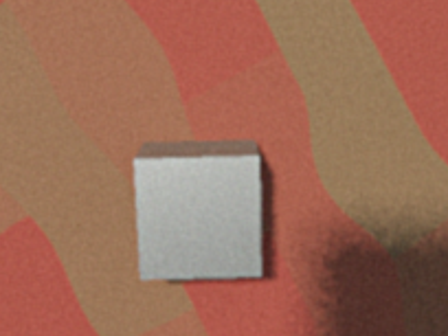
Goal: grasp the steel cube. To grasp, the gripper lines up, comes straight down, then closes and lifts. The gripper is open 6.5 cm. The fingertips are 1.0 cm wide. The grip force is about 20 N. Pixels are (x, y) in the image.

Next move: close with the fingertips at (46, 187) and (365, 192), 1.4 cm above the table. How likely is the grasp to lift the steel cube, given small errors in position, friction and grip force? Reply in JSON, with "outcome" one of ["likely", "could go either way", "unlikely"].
{"outcome": "likely"}
